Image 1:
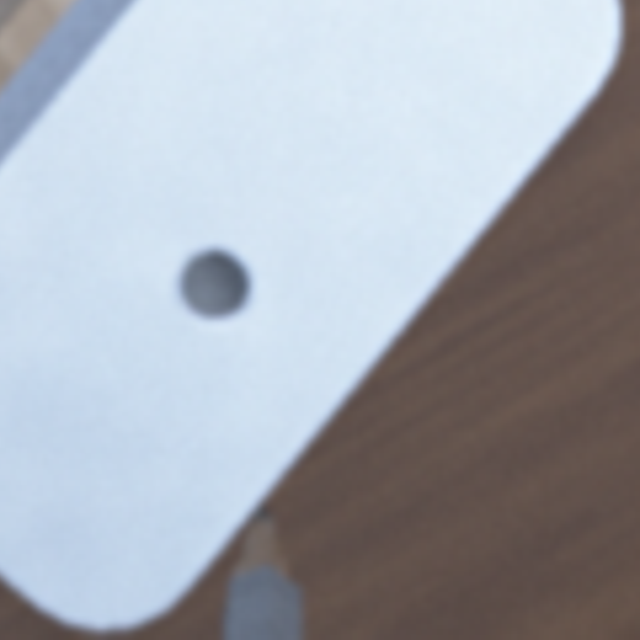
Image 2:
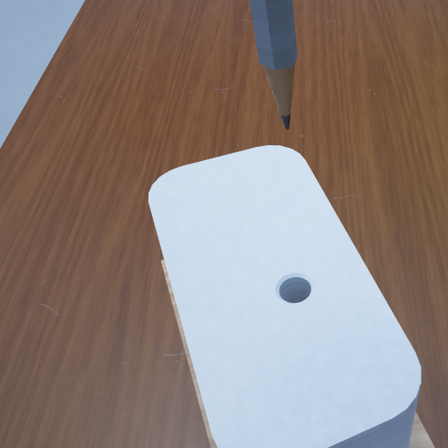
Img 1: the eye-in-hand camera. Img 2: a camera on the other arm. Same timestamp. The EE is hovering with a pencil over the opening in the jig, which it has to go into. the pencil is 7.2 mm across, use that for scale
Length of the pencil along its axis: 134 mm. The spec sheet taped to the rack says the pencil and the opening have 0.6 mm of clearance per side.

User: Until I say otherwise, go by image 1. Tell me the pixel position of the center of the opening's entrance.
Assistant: (214, 288)
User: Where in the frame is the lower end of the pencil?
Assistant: (261, 508)
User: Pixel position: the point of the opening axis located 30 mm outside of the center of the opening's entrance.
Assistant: (207, 418)
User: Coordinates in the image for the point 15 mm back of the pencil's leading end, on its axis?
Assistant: (262, 601)
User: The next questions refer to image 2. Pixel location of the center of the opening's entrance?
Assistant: (294, 287)
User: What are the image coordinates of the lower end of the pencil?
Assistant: (287, 128)
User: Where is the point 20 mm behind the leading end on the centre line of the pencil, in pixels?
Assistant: (275, 34)
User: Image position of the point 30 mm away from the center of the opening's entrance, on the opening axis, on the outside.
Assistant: (282, 207)
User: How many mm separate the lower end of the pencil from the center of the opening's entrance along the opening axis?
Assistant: 47.5 mm
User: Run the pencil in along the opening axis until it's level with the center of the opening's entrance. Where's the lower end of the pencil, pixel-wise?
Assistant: (305, 272)
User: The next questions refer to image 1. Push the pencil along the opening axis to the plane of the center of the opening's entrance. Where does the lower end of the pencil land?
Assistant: (262, 286)
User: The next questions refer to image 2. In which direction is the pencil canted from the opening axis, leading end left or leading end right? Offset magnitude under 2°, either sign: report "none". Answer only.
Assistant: none
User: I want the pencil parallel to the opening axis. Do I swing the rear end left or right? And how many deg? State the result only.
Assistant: 0°
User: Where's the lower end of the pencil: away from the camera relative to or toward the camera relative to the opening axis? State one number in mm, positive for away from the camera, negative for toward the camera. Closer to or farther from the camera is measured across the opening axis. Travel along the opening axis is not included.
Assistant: 4.8
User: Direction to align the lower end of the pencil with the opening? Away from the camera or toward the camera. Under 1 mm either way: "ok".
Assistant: toward
